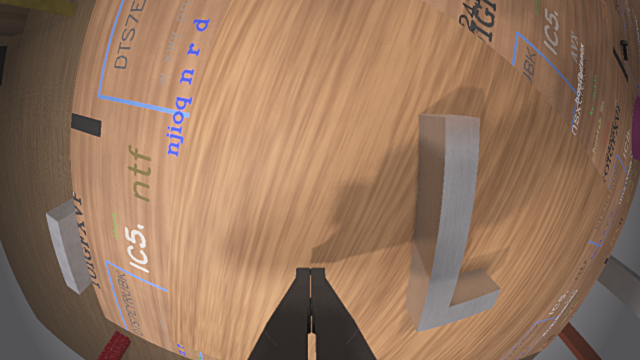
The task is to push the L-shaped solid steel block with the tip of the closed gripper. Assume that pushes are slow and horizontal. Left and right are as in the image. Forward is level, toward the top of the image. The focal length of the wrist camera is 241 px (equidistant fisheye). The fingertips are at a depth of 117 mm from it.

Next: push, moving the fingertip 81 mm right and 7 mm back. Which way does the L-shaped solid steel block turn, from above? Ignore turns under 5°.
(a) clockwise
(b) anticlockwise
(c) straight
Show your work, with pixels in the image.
The push goes from (310, 273) to (448, 269).
In the image, it goes mostly right.
The center of mass is at (447, 255). Projected to the push's height, it's at (444, 251).
The push's line passes below the center of mass.
Pushing right, below the center of mass, turns it counterclockwise.
Answer: b

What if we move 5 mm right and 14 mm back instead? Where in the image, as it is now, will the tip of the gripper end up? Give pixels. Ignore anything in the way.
(319, 292)
